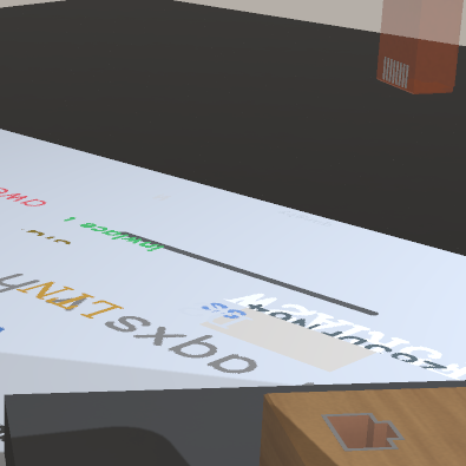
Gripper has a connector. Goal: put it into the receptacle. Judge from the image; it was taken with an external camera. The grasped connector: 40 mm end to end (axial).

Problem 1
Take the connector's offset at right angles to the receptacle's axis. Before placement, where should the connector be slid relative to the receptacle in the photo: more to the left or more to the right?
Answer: It should be slid more to the left.
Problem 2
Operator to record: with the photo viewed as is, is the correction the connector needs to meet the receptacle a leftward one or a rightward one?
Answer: Leftward
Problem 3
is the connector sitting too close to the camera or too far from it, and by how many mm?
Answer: too far from the camera, 2.8 mm
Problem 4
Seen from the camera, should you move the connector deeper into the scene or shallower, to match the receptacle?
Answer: Shallower
